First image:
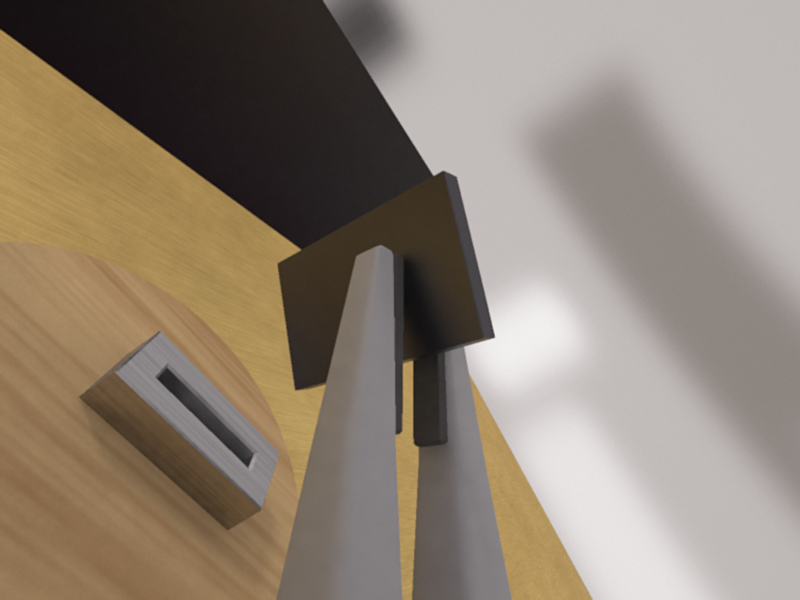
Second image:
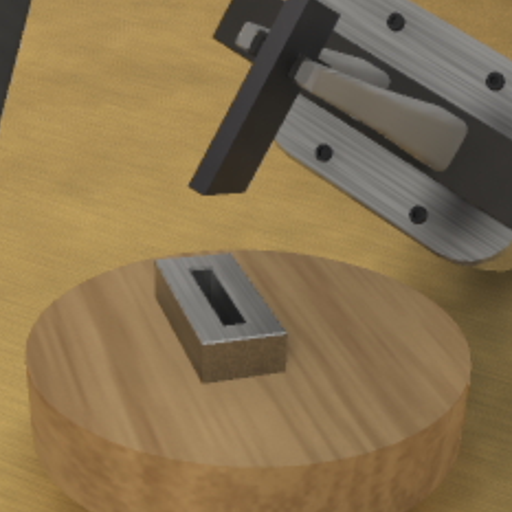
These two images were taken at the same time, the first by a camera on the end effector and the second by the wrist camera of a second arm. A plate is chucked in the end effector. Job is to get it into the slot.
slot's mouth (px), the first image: [210, 417]
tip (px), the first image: [292, 325]
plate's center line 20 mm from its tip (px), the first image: [356, 298]
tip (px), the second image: [217, 190]
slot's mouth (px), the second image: [217, 294]
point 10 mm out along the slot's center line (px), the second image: [218, 255]
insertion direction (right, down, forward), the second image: [-0.13, 0.86, 0.48]
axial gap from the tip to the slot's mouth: 29 mm
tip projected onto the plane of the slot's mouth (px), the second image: [216, 307]
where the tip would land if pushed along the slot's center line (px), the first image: [194, 392]
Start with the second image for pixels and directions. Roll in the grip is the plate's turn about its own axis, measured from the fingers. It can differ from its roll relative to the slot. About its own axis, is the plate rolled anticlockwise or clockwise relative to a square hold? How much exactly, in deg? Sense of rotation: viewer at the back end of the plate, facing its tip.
17° anticlockwise
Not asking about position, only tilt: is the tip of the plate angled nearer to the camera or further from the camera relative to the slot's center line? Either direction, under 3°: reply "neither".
nearer
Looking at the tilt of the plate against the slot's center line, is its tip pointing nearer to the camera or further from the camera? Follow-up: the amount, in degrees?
10° nearer
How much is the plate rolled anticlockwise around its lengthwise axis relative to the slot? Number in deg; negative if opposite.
-39
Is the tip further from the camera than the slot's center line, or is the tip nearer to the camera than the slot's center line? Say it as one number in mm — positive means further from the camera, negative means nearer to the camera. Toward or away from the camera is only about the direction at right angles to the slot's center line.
-7
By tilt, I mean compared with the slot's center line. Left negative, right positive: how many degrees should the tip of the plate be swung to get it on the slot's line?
26°
